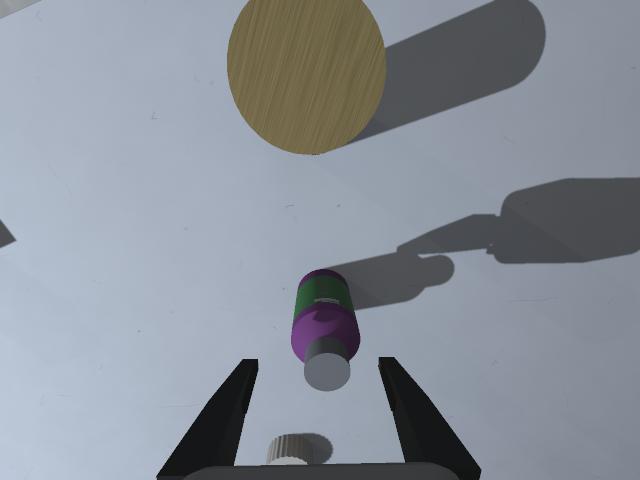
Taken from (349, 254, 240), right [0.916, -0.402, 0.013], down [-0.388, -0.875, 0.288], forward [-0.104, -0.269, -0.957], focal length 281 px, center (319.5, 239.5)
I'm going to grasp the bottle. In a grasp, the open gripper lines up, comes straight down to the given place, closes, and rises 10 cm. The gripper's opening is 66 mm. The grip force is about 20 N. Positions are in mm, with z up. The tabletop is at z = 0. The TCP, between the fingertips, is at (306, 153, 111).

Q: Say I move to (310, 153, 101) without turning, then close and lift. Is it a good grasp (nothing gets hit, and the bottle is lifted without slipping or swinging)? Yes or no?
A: No
